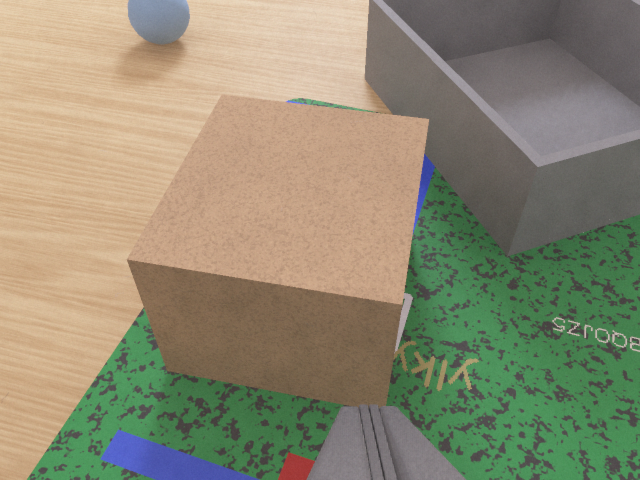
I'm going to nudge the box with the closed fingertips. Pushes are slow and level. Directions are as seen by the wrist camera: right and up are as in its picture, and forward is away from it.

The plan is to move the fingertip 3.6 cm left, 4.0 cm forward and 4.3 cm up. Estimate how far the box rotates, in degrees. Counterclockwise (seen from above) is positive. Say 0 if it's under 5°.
-23

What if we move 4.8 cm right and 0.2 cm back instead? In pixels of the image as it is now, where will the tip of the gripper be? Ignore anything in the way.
[598, 436]
